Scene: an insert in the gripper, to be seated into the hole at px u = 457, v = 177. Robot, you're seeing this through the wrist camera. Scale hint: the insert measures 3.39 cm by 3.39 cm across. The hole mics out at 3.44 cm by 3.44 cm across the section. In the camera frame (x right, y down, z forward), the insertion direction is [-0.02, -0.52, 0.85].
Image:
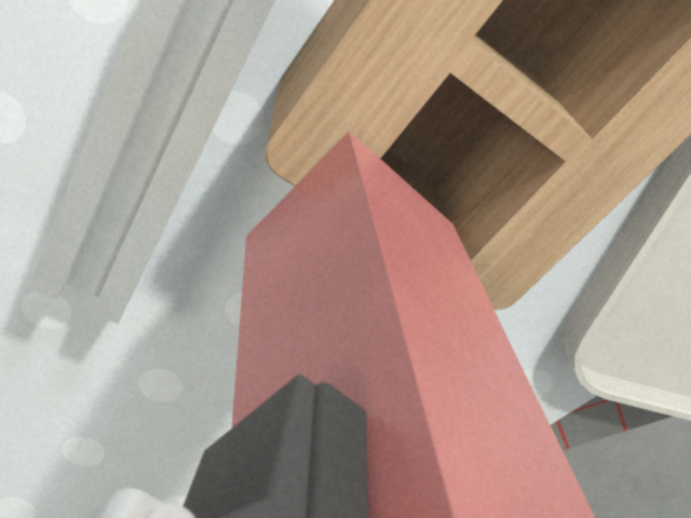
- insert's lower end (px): (350, 229)
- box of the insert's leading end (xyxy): [246, 130, 452, 314]
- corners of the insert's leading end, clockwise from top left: (348, 130), (452, 224), (351, 314), (246, 235)
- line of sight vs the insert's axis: 29°
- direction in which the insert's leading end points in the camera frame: [-0.09, -0.50, 0.86]
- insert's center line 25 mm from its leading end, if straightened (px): (354, 290)
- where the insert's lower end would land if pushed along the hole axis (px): (350, 224)
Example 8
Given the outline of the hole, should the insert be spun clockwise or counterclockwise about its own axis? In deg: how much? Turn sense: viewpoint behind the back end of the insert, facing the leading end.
counterclockwise, 8°
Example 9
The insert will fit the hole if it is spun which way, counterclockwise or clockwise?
counterclockwise
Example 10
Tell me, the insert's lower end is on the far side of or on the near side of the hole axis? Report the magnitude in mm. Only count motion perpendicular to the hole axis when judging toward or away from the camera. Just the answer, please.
far side, 5.7 mm
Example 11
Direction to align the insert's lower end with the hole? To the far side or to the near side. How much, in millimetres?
near side, 5.7 mm
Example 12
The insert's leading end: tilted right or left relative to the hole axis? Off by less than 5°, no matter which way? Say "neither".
neither
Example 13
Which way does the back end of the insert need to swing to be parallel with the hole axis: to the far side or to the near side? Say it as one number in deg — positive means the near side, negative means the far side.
0
